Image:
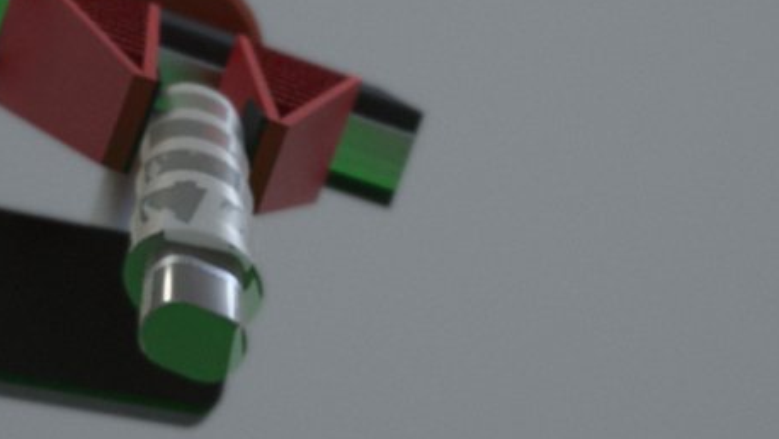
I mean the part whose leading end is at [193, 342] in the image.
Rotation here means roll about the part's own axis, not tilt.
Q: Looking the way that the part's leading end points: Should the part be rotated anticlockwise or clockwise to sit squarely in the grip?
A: Clockwise

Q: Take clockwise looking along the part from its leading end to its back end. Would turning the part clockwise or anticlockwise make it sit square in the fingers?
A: Anticlockwise
